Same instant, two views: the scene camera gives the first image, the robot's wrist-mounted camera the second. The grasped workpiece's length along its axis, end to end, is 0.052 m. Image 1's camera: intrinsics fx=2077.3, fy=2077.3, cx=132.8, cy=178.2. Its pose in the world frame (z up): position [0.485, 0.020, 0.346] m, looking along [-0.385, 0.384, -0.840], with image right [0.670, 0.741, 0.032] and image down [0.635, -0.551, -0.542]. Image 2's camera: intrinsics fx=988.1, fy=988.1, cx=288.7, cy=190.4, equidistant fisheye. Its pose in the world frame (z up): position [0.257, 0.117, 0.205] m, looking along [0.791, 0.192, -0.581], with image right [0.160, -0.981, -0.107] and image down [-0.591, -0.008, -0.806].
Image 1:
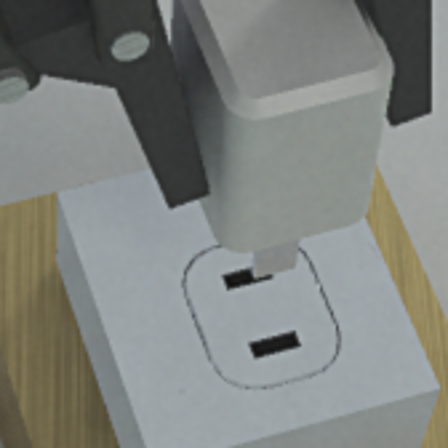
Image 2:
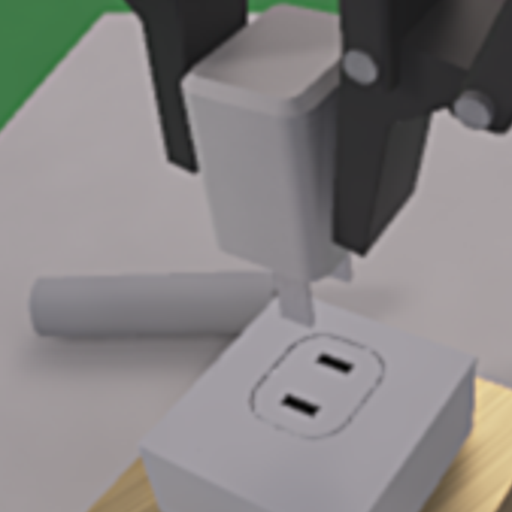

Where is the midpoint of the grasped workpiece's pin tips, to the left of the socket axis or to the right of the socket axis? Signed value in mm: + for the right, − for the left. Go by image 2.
+2.0
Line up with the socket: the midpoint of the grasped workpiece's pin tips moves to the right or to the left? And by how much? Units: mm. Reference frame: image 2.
Left, 2.0 mm
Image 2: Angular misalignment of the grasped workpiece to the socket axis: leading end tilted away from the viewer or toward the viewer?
Away
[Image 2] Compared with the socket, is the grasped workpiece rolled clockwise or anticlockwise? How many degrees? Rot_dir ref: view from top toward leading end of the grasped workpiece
0°
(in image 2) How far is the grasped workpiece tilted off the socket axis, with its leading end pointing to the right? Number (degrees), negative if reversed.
+1
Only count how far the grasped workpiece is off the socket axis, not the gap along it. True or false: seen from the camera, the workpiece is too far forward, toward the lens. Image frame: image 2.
True
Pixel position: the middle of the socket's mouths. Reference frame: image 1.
(261, 310)
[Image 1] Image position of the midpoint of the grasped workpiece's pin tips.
(258, 235)
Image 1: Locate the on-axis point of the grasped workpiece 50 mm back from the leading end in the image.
(281, 20)
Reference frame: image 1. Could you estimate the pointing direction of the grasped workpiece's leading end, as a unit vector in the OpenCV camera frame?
[-0.01, 0.57, 0.82]
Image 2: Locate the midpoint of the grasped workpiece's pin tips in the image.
(317, 298)
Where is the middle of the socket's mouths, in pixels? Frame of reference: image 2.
(317, 384)
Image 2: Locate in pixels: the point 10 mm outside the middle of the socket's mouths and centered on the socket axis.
(313, 348)
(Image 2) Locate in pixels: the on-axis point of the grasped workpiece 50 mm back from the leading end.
(285, 56)
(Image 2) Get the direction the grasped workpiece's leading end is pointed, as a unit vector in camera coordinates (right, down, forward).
[0.11, 0.78, 0.61]
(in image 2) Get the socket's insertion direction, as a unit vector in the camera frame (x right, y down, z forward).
[0.11, 0.81, 0.58]
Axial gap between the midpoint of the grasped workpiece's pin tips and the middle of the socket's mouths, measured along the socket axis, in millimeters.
23.7 mm
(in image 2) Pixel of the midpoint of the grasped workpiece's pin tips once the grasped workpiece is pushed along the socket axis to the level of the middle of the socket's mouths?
(328, 388)
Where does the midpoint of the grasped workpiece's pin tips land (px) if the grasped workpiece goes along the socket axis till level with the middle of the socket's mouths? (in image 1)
(246, 314)
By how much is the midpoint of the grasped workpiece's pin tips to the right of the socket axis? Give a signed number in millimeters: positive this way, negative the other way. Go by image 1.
-2.2
